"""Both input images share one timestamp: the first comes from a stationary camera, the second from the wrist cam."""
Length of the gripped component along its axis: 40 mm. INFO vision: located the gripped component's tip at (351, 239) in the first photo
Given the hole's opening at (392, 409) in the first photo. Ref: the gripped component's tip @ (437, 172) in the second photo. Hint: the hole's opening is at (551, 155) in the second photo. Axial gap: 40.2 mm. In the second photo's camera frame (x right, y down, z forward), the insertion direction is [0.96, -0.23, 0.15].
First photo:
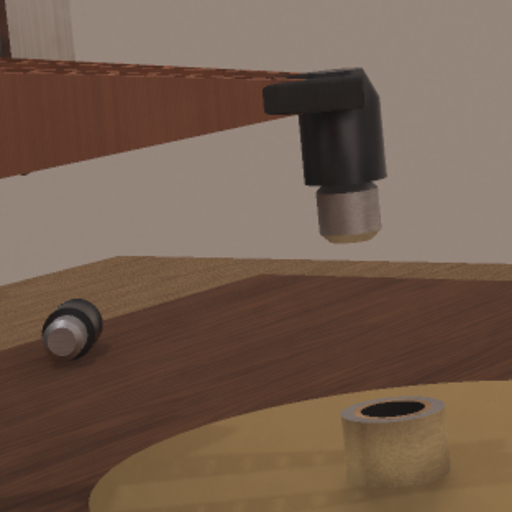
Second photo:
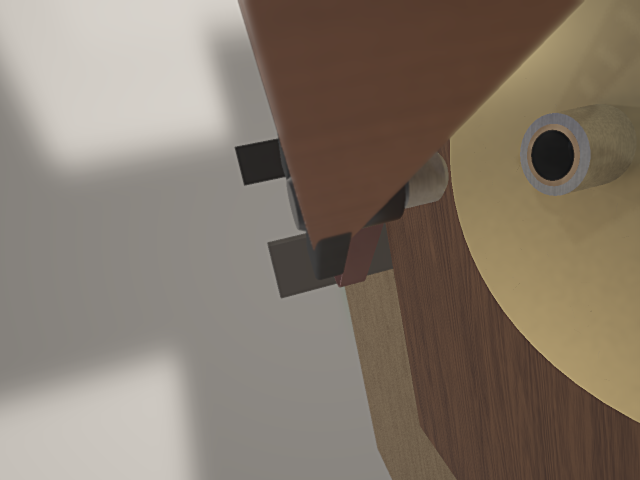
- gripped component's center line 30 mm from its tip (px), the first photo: (339, 111)
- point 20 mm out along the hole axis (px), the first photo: (384, 324)
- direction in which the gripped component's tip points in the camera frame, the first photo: [0.09, 1.00, 0.02]
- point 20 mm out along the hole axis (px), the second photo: (492, 169)
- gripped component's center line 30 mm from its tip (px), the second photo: (329, 197)
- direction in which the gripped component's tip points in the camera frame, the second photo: [0.96, -0.23, 0.15]
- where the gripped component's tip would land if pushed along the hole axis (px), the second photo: (566, 143)
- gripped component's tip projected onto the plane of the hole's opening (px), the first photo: (367, 410)

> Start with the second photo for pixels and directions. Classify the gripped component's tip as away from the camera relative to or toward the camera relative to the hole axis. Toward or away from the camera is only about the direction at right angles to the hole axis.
toward

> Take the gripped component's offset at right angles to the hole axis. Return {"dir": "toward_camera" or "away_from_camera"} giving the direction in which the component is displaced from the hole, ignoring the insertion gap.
{"dir": "toward_camera"}

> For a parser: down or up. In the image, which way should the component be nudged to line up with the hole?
down

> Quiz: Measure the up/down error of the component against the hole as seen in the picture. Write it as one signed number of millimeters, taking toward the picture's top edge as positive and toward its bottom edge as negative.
+2.4 mm

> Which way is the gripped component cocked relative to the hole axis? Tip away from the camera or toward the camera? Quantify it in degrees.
0°

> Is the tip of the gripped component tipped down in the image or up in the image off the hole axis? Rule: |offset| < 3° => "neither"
neither
